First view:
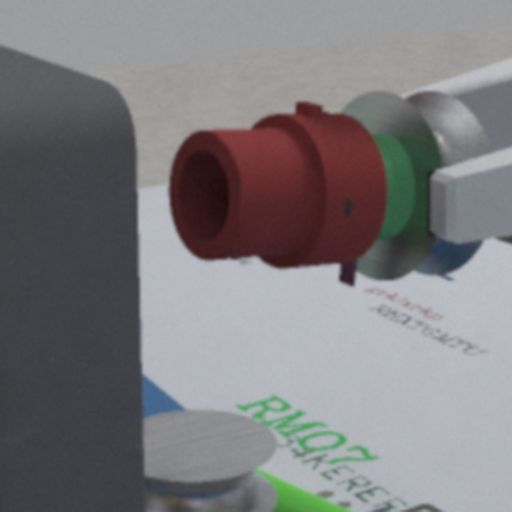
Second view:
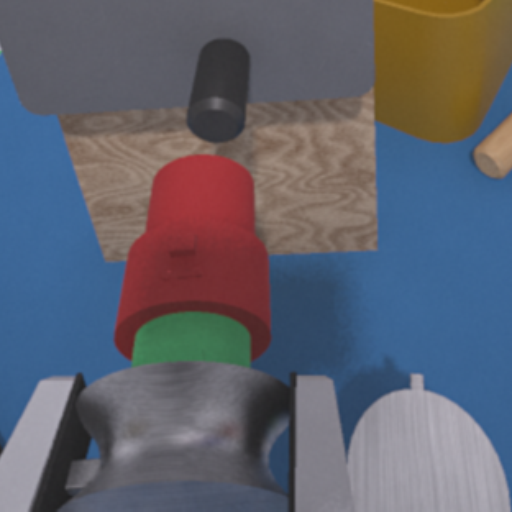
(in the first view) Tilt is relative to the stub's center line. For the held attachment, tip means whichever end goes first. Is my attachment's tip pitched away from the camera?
No.
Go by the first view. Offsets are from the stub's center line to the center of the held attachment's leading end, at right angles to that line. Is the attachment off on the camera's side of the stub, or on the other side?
the camera's side
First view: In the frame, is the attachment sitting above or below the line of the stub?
Above
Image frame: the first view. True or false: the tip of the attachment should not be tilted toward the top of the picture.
True
